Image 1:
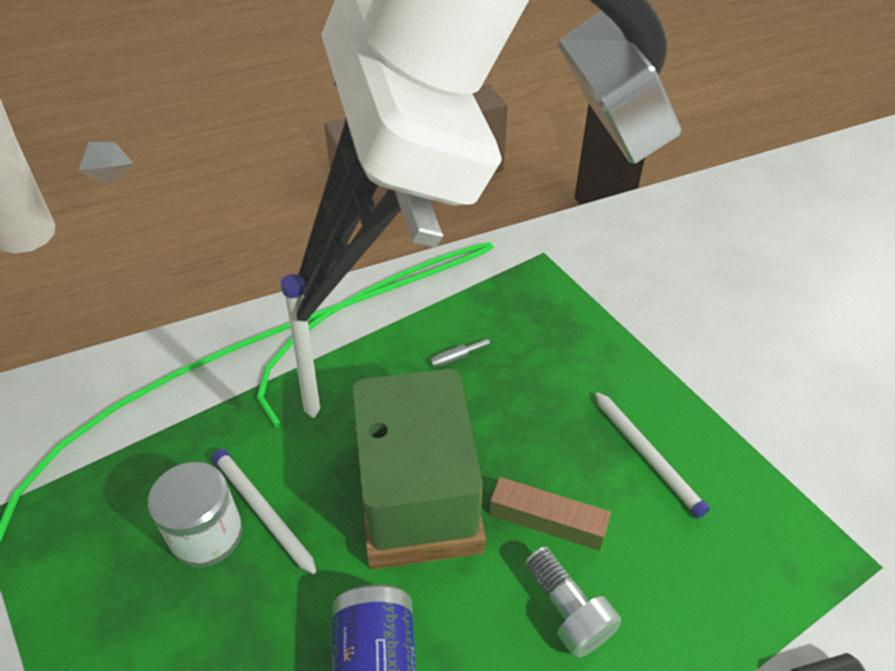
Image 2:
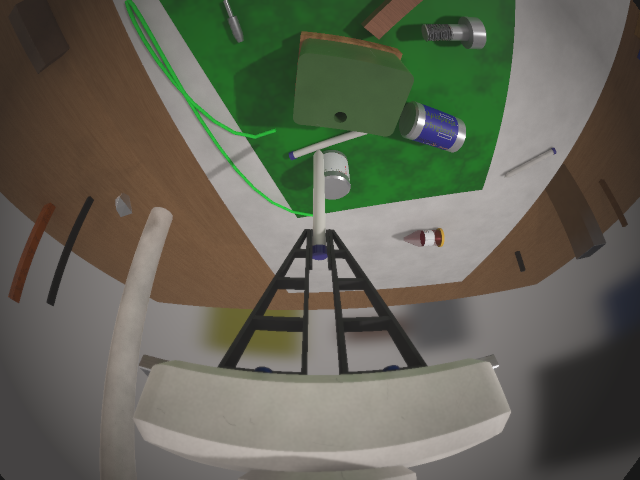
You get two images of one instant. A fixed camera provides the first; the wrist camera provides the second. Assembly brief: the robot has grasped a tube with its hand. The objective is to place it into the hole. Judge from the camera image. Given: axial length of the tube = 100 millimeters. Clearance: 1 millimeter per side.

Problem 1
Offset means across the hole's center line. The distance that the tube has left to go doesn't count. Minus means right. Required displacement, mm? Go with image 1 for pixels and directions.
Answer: -32 mm
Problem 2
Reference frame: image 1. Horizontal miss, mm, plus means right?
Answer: -32 mm
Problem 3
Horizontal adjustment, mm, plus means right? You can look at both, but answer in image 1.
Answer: 32 mm
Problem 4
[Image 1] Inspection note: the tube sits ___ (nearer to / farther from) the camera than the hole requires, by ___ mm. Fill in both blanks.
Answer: Farther from, 14 mm
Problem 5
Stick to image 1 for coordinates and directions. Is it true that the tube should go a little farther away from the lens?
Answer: No
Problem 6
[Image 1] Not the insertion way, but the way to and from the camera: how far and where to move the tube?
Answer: 14 mm closer to the camera
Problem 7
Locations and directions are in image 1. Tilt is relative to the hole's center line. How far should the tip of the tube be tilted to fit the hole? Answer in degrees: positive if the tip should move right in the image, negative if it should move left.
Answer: +2°
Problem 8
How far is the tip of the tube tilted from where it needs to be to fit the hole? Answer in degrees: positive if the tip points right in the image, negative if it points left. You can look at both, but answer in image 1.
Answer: -2°
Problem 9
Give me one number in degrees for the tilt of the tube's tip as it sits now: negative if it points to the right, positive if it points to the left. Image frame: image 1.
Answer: +2°
